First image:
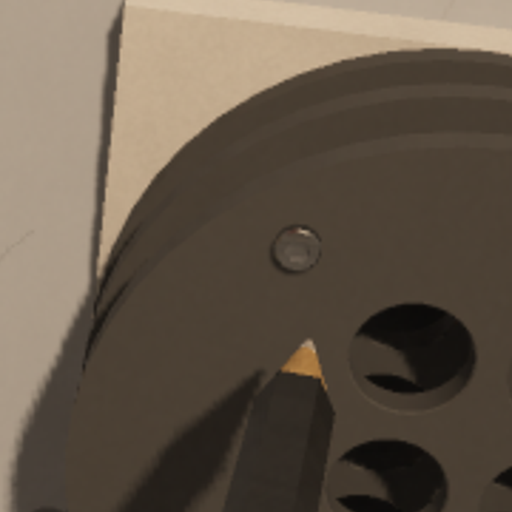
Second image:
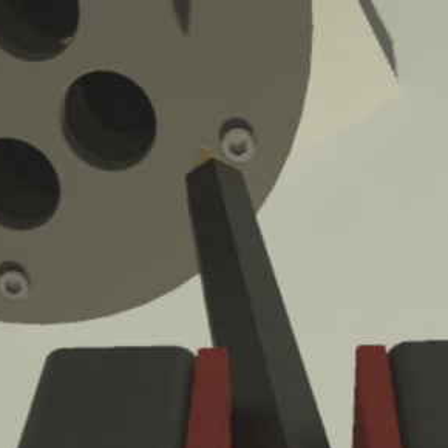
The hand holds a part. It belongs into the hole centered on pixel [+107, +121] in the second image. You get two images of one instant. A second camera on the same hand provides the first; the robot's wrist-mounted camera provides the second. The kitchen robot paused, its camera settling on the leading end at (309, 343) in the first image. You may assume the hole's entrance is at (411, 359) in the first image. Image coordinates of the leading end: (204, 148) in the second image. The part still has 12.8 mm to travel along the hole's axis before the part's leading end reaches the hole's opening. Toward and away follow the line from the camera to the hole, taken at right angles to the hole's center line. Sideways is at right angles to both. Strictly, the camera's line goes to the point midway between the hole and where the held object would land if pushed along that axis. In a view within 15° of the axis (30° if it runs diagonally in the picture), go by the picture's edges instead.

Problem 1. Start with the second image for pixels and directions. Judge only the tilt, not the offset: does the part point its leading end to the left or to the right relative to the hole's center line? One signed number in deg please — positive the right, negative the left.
-8

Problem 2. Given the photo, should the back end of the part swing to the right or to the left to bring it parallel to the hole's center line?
Left
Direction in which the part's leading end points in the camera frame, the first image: [0.18, -0.29, 0.94]
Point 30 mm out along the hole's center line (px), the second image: (69, 192)

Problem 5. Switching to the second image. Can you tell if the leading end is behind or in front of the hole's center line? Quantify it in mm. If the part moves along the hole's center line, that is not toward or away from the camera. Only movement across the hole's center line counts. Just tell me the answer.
In front, 6.5 mm

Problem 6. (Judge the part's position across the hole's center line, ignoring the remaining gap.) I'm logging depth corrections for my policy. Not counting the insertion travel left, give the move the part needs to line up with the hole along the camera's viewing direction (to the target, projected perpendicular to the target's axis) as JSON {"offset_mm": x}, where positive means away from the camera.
{"offset_mm": 6.5}
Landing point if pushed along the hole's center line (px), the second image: (210, 121)
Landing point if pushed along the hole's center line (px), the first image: (308, 285)
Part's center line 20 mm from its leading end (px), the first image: (289, 428)
